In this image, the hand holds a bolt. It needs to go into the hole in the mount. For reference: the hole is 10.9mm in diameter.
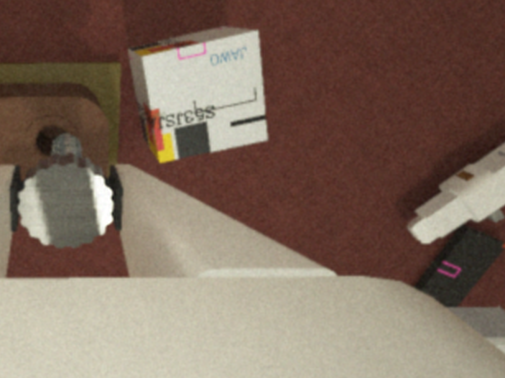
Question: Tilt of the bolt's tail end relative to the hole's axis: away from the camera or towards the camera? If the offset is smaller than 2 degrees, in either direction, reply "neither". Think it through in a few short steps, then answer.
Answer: If it were straight, the bolt would be seen about 18° from end-on
It's seen about 21° from end-on
Its tail end leans 21 - 18 = 3° away from the camera, so its tip points towards the camera
Answer: away

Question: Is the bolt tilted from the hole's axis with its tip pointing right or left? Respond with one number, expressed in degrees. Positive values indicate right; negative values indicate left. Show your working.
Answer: Tip at [66, 146]
30 mm back along its center line: [65, 186]
If it were straight, that would be at [68, 180]
The difference has a component of 3.3 px left
At about 3.68 px/mm, that's 3.3 / 3.68 = 0.9 mm
Its tail end leans asin(0.9 / 30) = 2° that way, so its tip points right
Answer: +2

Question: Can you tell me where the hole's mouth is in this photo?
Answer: [52, 142]

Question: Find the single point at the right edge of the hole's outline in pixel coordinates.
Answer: [68, 141]

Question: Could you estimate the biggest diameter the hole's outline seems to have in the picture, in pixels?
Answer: 32 px

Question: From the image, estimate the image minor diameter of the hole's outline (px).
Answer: 31 px

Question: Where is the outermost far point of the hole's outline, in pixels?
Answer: [52, 157]

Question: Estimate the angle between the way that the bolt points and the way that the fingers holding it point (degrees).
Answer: 4 degrees

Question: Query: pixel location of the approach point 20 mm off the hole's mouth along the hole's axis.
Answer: [51, 161]

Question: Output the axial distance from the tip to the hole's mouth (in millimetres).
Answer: 1.4 mm

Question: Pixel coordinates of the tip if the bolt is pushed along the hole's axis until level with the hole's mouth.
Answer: [66, 145]
